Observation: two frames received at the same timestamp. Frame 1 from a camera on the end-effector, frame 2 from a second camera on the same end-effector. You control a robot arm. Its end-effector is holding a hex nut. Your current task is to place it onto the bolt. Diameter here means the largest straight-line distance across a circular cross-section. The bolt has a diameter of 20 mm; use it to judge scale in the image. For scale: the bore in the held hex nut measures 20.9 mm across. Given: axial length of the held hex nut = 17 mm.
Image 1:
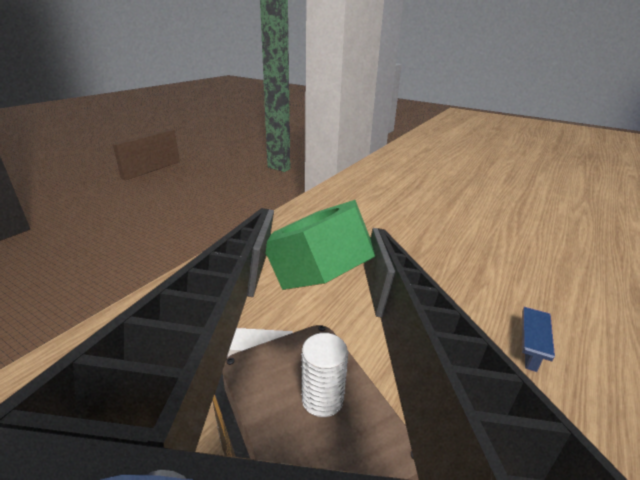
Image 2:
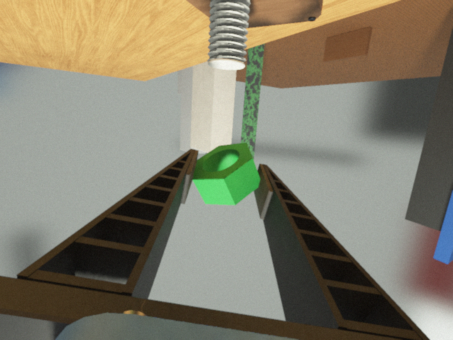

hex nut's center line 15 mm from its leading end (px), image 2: (230, 181)
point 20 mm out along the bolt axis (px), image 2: (223, 106)
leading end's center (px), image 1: (329, 265)
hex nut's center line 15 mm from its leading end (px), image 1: (312, 225)
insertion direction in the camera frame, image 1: [-0.03, 0.86, 0.51]
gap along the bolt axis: 48 mm
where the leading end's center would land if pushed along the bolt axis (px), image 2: (226, 63)
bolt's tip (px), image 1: (325, 348)
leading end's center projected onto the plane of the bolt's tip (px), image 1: (324, 362)
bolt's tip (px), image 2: (226, 66)
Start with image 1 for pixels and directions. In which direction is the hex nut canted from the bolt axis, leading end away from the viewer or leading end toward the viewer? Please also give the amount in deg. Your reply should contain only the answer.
toward, 19 degrees
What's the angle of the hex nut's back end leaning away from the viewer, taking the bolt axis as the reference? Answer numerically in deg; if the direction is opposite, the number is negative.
19
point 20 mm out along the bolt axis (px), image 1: (326, 312)
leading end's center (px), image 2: (220, 159)
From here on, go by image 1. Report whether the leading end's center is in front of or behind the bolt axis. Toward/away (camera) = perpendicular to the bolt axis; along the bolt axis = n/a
in front
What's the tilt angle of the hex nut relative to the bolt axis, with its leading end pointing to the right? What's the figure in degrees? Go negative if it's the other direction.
25
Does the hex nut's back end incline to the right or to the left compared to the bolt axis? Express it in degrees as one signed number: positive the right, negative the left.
-25
